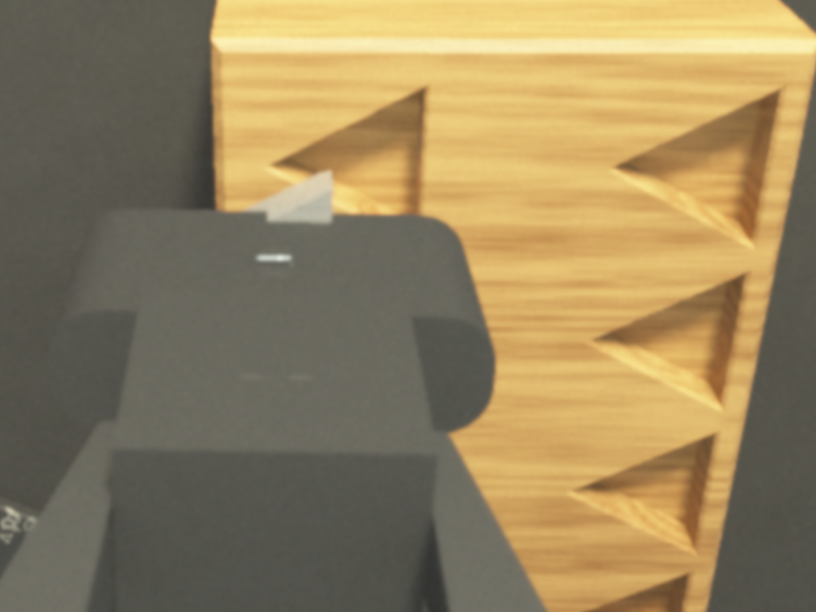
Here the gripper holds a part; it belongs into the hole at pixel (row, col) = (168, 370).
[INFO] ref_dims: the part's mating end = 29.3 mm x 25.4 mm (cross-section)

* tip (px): [272, 239]
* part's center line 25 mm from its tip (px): [272, 331]
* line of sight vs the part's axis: 30°
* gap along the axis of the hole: 29.0 mm
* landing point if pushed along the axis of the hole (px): [275, 151]
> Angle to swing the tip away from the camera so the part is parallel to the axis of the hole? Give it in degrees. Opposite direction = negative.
-3
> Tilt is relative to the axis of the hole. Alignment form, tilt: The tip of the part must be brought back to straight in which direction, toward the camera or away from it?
The tip must be brought back 3° toward the camera.
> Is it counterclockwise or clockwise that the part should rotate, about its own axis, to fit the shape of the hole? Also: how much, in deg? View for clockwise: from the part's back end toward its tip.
2° counterclockwise
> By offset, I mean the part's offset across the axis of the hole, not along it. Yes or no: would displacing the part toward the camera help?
No
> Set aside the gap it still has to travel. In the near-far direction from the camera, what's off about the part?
It's too near the camera.
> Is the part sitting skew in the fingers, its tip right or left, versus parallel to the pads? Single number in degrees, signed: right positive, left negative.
-1
